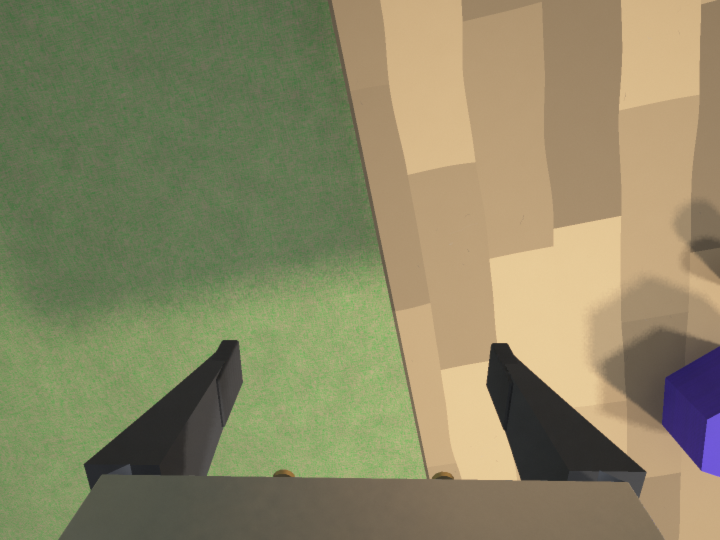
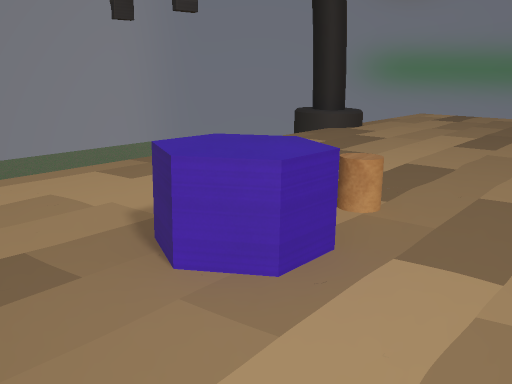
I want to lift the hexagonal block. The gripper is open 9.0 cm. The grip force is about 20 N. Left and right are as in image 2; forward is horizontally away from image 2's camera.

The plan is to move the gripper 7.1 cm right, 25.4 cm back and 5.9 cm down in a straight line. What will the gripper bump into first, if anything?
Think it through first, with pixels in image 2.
Path of the gripper's tip: [151, 16] to [219, 127]
Height above the table: 10.9 cm to 5.0 cm
Nothing is in the way.
Answer: Nothing
